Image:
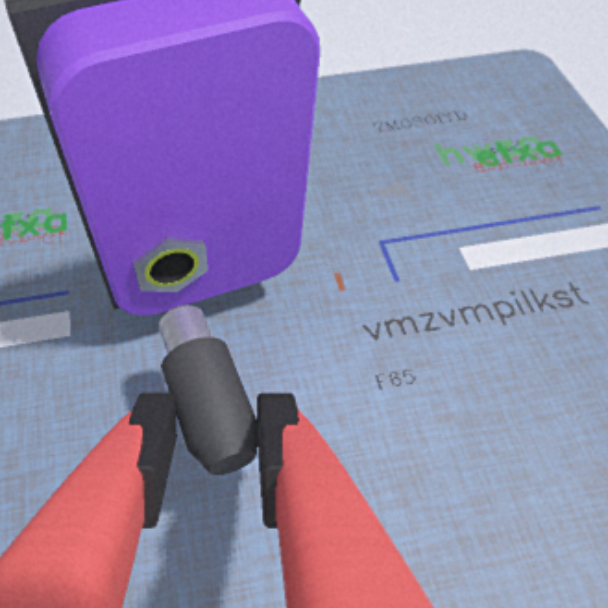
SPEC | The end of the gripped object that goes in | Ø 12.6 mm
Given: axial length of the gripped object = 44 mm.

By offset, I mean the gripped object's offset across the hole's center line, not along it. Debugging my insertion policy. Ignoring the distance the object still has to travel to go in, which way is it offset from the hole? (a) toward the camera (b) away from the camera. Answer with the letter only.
b

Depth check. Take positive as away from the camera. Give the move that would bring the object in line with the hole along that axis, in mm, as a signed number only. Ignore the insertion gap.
-1.9

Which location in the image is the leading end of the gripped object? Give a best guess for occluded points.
(179, 315)

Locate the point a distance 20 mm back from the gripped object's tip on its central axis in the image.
(201, 377)

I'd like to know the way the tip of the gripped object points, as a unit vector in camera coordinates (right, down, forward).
[-0.34, -0.78, 0.53]

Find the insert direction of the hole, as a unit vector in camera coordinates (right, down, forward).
[-0.34, -0.78, 0.53]

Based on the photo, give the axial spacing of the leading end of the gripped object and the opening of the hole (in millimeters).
14.4

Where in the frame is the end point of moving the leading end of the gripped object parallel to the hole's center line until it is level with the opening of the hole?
(164, 275)

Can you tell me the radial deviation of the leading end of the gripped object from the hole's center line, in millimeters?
3.4
